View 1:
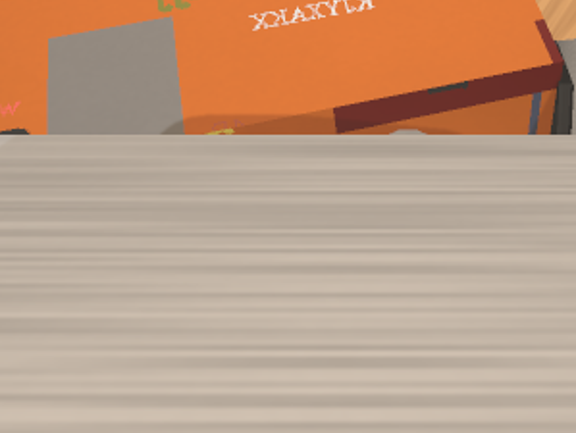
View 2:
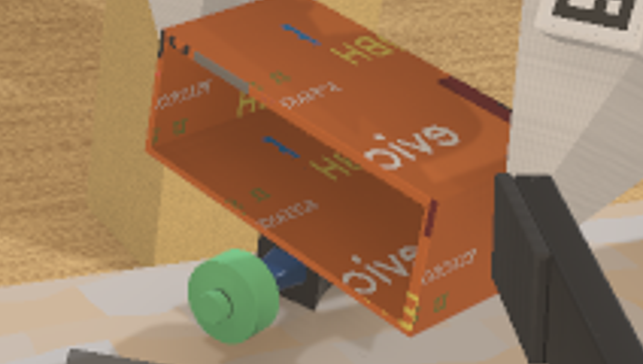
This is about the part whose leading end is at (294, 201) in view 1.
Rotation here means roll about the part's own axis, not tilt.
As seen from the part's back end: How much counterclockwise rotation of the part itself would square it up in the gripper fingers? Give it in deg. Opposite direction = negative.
-15

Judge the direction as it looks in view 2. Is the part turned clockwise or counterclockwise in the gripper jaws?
Clockwise

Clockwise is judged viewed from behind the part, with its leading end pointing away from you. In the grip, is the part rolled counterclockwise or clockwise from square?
Counterclockwise

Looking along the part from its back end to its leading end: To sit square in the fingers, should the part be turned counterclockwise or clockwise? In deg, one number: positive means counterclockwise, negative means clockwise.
-15
